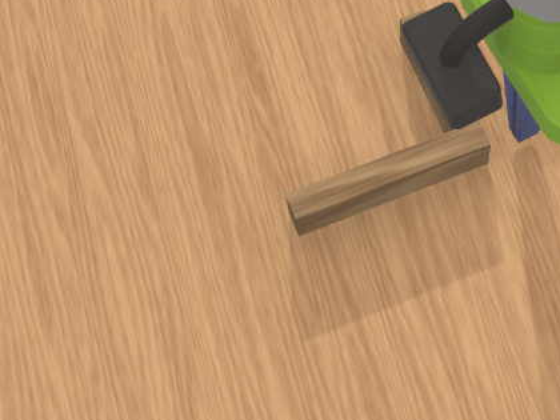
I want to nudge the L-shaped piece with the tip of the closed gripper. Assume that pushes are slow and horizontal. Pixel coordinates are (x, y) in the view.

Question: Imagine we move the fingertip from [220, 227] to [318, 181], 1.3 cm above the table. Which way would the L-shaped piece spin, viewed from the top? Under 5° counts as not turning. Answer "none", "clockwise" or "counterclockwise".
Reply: none
